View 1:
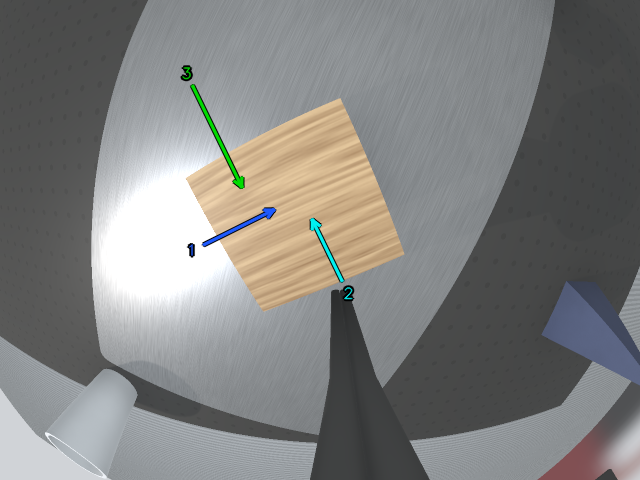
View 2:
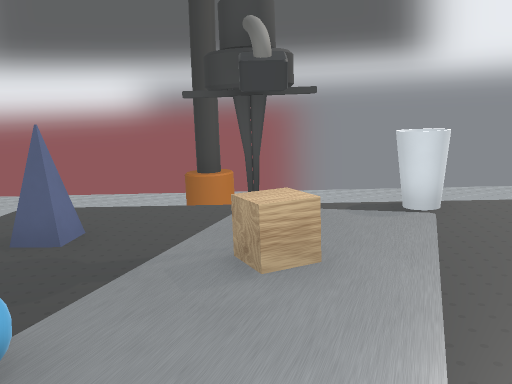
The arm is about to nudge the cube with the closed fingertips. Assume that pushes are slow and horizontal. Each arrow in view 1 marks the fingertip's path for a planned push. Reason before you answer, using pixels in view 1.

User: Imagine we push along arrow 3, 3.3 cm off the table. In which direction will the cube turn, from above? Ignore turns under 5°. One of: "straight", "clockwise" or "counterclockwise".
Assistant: Center of mass: (300, 198)
Path: (192, 86) to (241, 186)
Looking along the push, its line passes 1.9 cm right of the center of mass.
Pushing on the right turns it counterclockwise.
Answer: counterclockwise
